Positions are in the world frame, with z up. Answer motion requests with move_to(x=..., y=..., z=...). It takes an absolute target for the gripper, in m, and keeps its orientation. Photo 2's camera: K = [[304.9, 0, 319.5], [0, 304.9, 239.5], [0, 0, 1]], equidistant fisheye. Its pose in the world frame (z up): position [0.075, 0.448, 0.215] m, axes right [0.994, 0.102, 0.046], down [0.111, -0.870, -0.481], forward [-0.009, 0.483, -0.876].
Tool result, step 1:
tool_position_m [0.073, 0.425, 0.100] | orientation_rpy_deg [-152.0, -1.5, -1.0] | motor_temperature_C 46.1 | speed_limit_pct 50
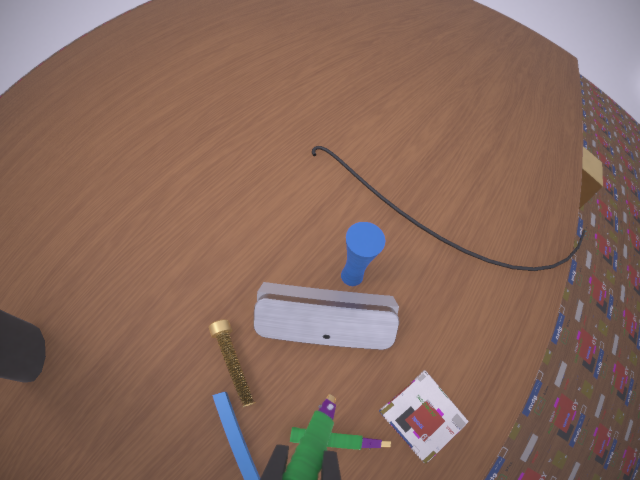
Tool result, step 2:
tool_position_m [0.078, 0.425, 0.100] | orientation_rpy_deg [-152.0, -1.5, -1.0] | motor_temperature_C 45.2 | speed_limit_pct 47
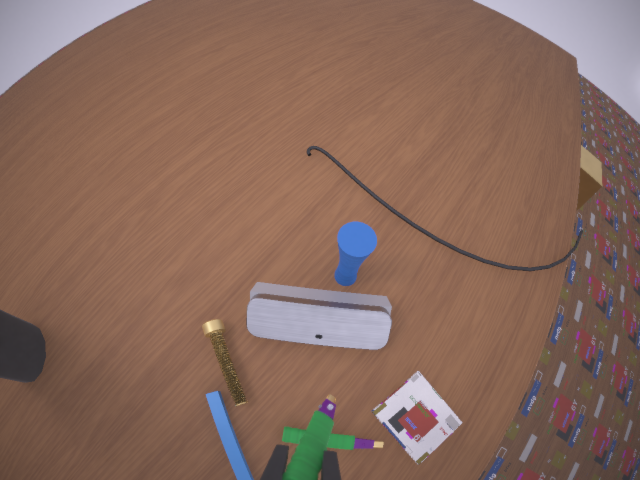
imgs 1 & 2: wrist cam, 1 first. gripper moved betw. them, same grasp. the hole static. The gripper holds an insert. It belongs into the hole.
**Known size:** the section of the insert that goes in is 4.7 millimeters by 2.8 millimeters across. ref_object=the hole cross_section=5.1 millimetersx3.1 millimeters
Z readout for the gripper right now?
0.100 m
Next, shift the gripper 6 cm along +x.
move_to(x=0.138, y=0.425, z=0.100)
